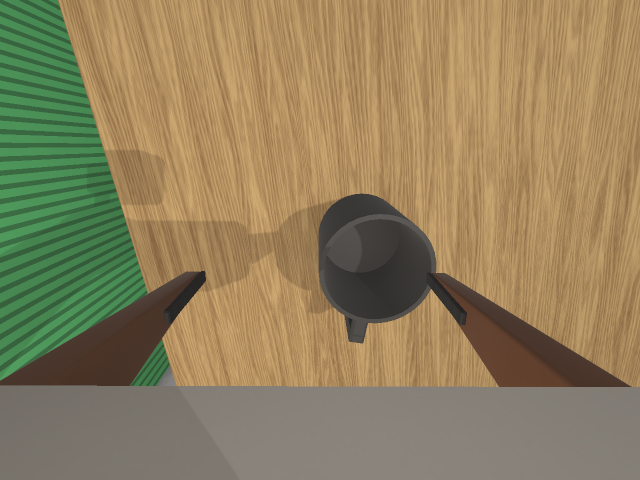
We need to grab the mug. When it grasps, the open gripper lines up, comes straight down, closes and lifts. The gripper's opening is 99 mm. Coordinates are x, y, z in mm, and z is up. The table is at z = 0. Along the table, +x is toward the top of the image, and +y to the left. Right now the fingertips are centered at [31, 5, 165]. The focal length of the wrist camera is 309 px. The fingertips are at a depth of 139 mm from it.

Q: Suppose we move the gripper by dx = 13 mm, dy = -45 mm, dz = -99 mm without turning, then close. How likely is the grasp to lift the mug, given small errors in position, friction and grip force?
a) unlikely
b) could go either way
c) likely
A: a

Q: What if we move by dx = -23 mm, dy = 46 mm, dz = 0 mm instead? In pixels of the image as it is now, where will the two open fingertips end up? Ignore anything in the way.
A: [113, 320] and [323, 321]

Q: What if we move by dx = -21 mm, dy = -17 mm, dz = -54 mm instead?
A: [266, 272] and [420, 273]
